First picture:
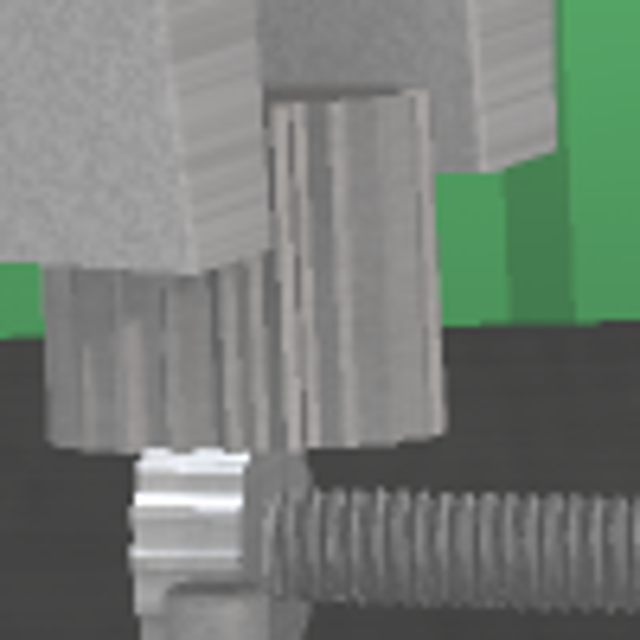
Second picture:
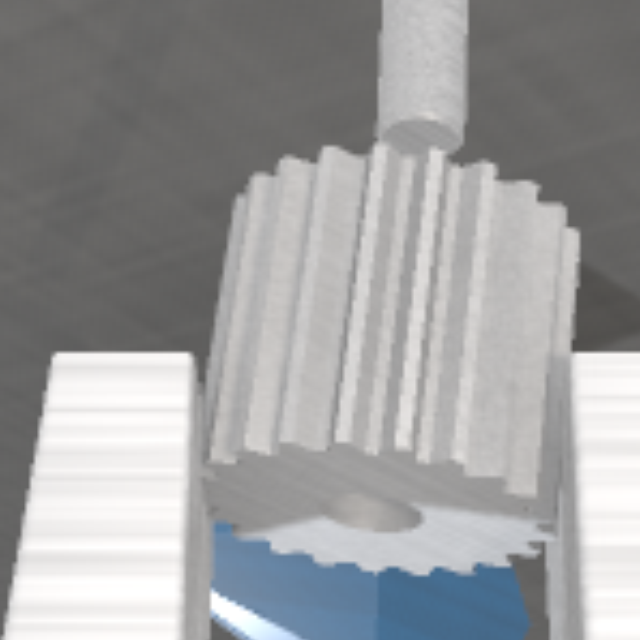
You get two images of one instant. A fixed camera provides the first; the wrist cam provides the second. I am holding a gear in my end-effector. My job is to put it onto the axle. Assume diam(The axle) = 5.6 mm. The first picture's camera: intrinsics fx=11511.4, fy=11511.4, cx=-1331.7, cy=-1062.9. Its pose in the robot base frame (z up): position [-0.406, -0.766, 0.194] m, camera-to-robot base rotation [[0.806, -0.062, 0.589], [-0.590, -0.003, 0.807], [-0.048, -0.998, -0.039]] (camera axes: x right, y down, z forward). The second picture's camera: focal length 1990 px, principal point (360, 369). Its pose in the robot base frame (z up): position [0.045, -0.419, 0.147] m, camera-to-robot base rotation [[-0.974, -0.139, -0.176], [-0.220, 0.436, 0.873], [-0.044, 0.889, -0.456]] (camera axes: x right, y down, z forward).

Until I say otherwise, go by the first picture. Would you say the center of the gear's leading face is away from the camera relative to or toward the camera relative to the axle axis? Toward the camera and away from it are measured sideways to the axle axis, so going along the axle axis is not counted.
Toward
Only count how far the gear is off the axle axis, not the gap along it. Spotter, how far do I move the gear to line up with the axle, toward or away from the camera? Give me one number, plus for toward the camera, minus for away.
-1 mm
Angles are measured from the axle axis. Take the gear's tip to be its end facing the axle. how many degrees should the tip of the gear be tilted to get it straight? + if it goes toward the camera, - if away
-5°
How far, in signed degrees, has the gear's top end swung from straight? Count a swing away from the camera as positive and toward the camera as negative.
+5°
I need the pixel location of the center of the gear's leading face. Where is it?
(247, 436)
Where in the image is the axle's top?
(214, 587)
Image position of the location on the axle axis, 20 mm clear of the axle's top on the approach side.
(198, 217)
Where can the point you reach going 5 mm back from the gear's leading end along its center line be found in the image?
(243, 342)
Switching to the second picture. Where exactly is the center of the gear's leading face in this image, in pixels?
(406, 234)
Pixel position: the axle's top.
(420, 140)
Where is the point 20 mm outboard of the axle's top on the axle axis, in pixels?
(409, 423)
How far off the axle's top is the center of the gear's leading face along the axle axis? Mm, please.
8 mm
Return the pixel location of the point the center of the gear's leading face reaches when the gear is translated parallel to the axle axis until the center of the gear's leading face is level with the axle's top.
(410, 121)
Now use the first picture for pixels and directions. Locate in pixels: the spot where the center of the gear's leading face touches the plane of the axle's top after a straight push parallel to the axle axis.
(253, 588)
